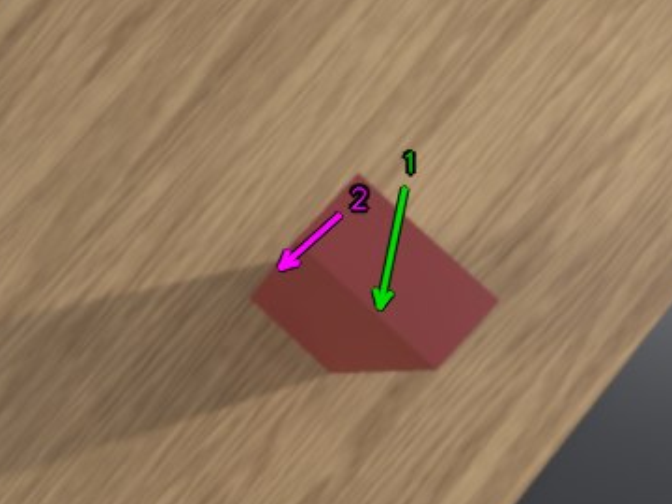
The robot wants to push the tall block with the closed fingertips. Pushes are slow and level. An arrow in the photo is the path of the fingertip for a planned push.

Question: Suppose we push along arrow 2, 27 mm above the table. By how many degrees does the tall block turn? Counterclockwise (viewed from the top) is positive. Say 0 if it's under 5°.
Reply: 30
